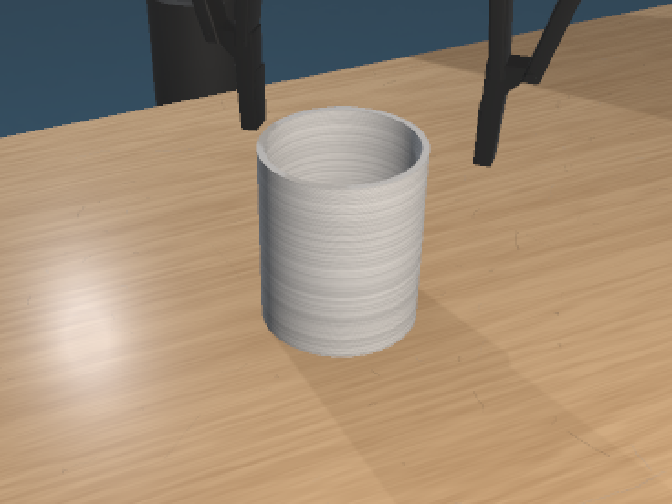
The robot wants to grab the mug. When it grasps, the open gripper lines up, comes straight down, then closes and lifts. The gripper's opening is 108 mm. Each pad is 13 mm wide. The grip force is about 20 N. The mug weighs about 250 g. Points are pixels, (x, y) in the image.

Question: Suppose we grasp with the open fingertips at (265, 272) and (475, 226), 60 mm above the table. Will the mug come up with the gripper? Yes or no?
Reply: No
